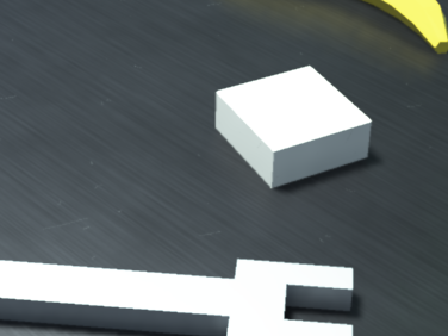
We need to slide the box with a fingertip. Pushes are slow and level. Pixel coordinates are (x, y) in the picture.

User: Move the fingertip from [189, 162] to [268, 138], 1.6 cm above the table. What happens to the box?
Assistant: It slides, and turns counterclockwise by about 10° (seen from above).
